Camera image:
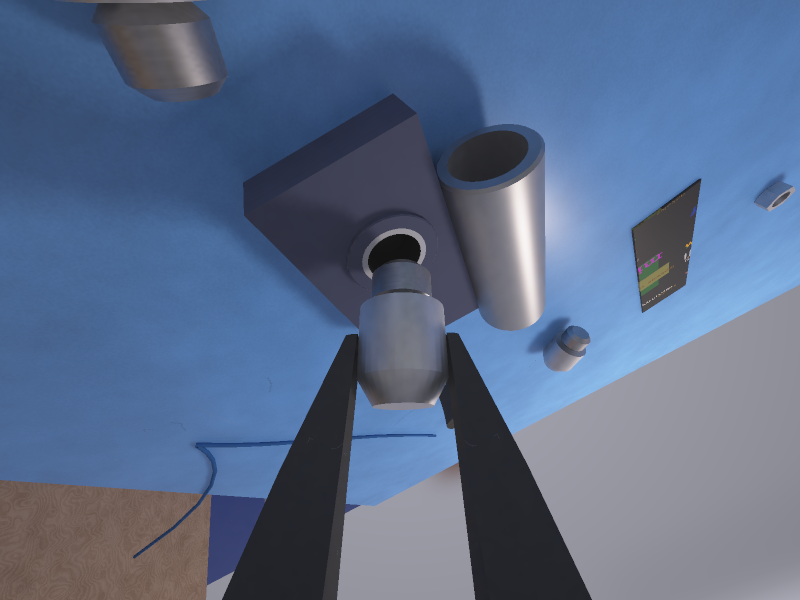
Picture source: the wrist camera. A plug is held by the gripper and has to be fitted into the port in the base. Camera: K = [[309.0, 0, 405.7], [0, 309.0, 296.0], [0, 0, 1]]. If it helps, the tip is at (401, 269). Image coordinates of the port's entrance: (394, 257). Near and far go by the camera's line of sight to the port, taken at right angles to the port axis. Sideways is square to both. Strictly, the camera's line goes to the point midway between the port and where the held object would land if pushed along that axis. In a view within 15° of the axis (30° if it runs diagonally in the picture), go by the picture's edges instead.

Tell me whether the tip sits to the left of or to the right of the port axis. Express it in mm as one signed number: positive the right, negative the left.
-0.1

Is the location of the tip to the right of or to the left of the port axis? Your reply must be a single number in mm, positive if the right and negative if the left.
-0.1

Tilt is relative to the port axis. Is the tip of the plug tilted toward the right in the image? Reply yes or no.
yes

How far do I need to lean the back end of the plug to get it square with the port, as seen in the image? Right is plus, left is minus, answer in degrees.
23.4°

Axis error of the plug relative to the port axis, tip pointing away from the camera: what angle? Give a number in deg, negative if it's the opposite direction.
-10.7

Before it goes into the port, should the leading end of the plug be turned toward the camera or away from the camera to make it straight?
away

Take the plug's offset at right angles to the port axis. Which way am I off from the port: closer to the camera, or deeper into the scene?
Closer to the camera.

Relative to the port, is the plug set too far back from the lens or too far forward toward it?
Too far forward toward the lens, 1.0 mm.

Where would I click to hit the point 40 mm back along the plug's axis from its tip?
(403, 403)

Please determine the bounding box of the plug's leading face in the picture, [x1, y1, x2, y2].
[381, 259, 421, 279]

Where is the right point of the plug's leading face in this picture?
(421, 267)

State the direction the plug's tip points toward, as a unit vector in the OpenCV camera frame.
[-0.02, -0.90, 0.44]

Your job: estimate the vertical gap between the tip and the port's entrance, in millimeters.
7.5 mm

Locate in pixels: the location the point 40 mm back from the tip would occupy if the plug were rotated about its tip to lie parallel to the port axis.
(459, 378)

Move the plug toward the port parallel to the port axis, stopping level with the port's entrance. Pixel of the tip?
(393, 255)

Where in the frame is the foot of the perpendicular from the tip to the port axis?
(402, 271)
